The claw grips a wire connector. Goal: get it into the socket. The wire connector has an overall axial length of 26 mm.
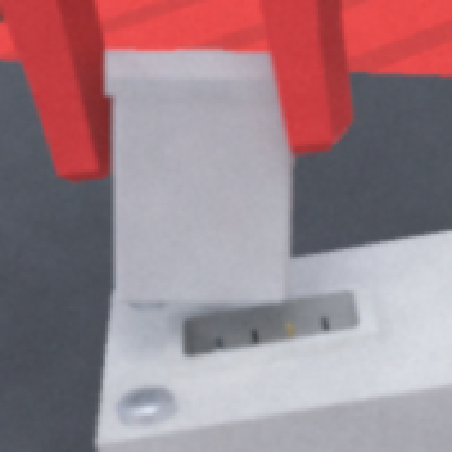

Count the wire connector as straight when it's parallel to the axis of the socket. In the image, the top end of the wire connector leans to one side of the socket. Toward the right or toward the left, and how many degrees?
Toward the right, 12°
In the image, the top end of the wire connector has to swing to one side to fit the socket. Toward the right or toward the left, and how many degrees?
Toward the left, 12°
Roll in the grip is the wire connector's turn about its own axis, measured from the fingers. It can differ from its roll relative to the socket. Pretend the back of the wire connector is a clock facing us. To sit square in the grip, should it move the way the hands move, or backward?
It should move the way the hands move, 20°.
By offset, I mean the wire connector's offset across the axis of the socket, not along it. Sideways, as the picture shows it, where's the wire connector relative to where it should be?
Too far left
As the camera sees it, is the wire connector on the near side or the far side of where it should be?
the far side
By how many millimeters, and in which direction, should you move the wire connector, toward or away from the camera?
2.4 mm toward the camera
